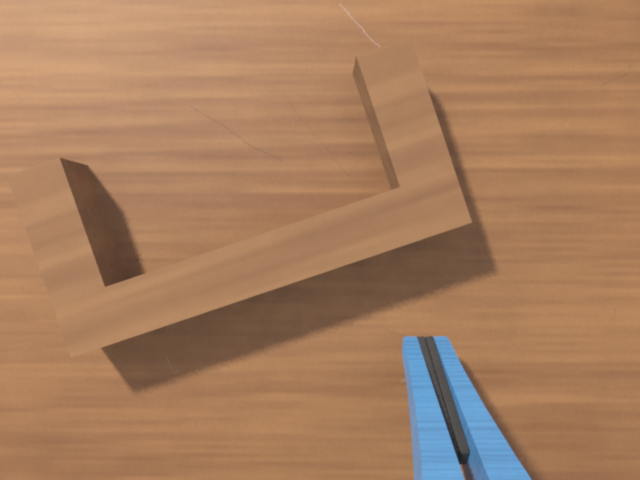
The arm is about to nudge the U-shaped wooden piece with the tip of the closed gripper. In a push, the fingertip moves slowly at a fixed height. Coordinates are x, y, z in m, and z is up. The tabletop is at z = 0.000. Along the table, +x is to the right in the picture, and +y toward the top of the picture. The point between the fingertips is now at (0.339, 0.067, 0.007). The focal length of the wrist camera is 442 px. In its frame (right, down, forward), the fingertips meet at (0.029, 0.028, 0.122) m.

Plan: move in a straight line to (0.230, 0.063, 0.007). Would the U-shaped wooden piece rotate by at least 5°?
No

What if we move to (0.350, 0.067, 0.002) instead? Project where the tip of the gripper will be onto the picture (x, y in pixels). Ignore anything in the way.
(458, 337)

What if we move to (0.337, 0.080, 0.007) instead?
(416, 295)

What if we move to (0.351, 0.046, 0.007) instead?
(468, 416)

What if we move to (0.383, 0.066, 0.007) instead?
(584, 345)

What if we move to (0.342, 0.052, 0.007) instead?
(436, 397)

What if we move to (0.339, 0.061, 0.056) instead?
(489, 453)
